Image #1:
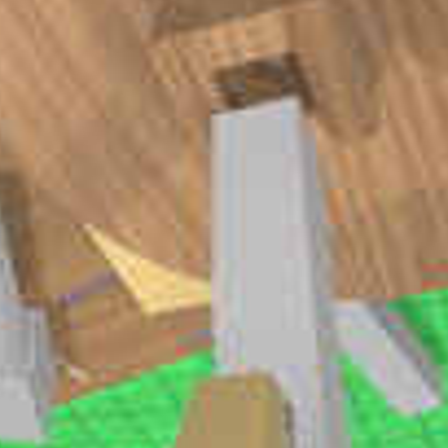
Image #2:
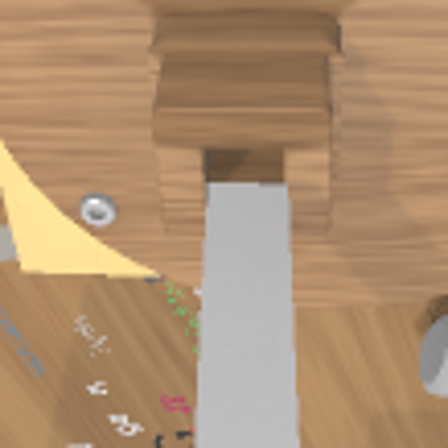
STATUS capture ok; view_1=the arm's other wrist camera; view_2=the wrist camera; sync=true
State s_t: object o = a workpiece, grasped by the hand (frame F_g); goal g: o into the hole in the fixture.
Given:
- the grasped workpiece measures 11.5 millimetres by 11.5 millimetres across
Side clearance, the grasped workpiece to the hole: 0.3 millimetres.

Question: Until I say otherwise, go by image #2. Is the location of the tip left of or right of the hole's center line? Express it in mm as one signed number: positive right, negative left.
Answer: 1
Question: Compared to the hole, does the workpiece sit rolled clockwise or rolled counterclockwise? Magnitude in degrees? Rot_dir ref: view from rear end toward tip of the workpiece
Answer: Clockwise, 3 deg
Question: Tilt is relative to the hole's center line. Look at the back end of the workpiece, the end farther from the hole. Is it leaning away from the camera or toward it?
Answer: Toward it
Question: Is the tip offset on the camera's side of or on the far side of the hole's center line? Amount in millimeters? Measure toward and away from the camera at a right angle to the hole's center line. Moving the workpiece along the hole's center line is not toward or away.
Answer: 0 mm
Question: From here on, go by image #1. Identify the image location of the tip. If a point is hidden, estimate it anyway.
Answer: (267, 135)
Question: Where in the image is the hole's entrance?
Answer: (266, 94)
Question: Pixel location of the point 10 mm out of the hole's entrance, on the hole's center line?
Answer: (264, 143)
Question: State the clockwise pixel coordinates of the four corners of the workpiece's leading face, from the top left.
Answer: (214, 115), (296, 95), (320, 153), (241, 172)
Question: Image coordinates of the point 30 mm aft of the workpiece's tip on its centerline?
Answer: (277, 312)
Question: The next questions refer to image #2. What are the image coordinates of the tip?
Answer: (247, 213)
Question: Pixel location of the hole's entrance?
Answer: (243, 179)
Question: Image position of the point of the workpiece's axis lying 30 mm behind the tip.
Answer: (246, 371)
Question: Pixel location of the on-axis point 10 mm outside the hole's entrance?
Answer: (241, 225)
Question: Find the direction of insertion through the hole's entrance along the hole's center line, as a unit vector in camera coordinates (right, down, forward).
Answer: [-0.06, -0.55, 0.83]
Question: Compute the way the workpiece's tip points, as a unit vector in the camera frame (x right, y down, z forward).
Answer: [-0.08, -0.51, 0.86]
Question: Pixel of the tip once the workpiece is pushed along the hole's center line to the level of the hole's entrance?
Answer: (249, 178)
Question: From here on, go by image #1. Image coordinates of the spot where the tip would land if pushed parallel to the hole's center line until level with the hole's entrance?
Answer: (269, 98)
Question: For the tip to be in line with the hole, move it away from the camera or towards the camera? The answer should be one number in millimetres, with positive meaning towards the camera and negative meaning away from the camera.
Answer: 1
